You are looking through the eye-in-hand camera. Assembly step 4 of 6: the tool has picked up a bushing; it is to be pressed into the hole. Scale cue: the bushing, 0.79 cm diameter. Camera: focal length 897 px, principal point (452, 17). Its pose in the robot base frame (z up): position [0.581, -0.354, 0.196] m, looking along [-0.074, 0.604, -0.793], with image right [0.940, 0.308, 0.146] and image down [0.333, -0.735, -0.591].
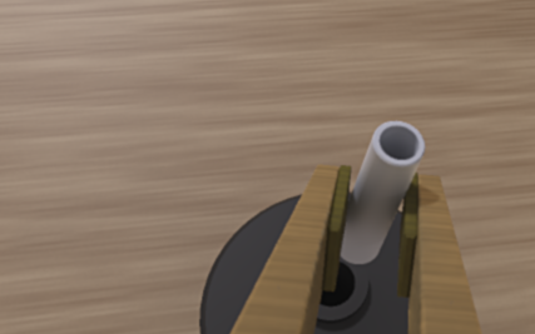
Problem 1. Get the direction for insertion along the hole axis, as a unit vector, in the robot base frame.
[0.00, 0.00, -1.00]
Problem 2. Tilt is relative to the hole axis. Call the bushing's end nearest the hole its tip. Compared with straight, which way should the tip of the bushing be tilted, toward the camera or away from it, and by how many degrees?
Away from the camera, 6°
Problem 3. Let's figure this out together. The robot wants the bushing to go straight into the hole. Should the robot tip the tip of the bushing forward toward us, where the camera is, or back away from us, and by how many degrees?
Back away from us, 6 degrees.
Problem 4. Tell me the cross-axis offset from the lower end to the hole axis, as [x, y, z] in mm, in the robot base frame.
[-3.3, -1.7, 0.0]
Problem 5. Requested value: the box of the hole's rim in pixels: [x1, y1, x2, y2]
[307, 260, 355, 306]
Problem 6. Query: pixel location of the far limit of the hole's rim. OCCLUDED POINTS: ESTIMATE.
(334, 260)
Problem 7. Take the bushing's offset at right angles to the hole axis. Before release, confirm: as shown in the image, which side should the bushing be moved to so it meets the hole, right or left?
Left
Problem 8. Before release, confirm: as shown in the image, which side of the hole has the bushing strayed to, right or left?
Right
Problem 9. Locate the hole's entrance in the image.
(331, 283)
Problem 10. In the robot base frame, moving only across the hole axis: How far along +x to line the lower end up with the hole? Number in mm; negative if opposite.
-3.3
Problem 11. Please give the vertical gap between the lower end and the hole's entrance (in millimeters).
18.3
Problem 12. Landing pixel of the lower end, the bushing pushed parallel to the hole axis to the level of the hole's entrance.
(351, 280)
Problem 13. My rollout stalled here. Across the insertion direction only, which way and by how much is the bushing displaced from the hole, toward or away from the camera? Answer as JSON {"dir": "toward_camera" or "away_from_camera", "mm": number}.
{"dir": "away_from_camera", "mm": 0.8}
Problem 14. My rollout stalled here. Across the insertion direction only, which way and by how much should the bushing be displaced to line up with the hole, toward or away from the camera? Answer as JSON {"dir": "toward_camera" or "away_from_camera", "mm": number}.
{"dir": "toward_camera", "mm": 0.8}
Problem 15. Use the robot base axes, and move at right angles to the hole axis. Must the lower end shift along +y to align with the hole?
no
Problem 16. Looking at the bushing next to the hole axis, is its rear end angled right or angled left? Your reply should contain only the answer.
right
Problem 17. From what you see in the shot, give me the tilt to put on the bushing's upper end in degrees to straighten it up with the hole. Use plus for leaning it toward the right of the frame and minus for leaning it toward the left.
-7°
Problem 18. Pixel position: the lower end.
(357, 242)
